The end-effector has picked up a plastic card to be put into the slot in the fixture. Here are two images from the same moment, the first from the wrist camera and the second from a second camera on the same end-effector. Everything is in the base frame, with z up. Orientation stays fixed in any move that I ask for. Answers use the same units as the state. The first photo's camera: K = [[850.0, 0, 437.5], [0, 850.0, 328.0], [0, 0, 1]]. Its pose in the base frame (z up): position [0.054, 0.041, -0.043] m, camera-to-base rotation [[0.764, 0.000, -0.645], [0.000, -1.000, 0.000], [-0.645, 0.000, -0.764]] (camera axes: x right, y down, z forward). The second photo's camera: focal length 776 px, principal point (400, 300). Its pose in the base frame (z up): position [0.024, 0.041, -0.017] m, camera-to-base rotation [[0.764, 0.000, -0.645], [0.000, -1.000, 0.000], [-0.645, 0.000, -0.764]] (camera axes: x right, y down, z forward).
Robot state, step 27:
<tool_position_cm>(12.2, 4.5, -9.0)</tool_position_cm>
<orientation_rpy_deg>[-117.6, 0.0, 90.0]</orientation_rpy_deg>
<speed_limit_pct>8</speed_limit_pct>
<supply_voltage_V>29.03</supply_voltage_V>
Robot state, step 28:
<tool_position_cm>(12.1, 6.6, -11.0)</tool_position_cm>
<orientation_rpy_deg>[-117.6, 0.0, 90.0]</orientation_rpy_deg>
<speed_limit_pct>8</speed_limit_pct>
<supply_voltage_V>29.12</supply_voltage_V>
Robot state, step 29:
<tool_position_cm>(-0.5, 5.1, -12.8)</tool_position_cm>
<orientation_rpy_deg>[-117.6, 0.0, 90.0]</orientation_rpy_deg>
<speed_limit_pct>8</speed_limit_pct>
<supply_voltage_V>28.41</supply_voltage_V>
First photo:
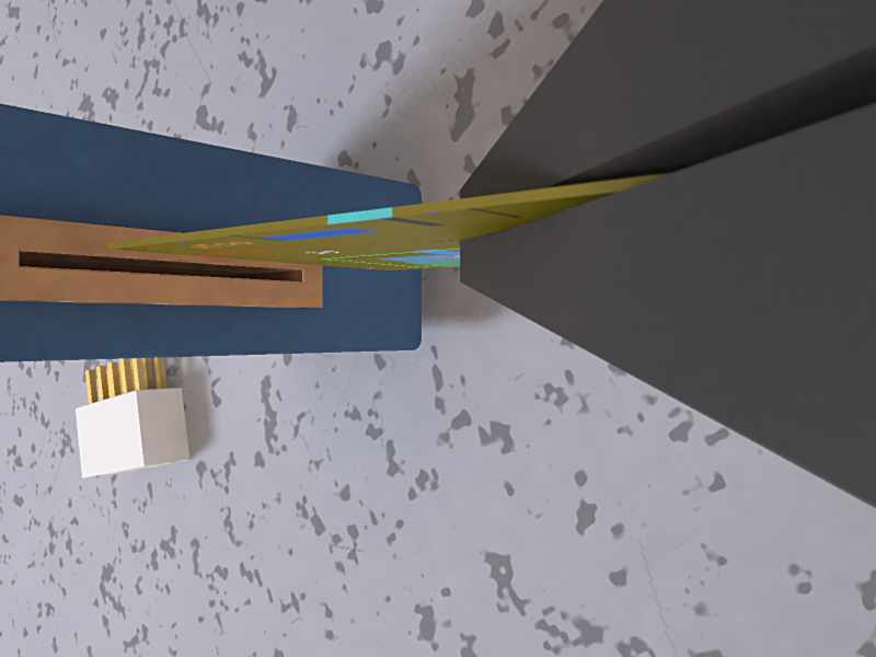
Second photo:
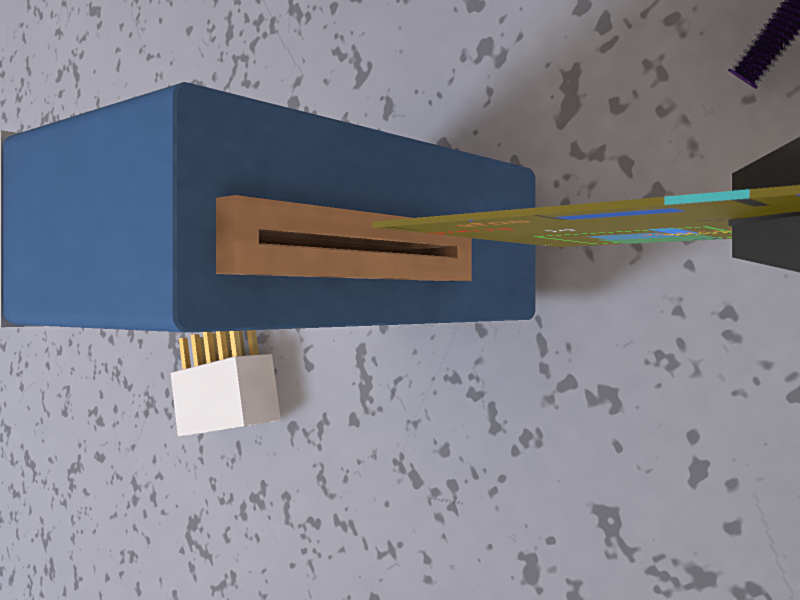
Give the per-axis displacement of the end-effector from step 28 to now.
(-12.6, -1.5, -1.8)

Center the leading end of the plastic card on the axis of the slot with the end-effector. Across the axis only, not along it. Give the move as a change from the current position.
(0.0, 0.0, 0.0)
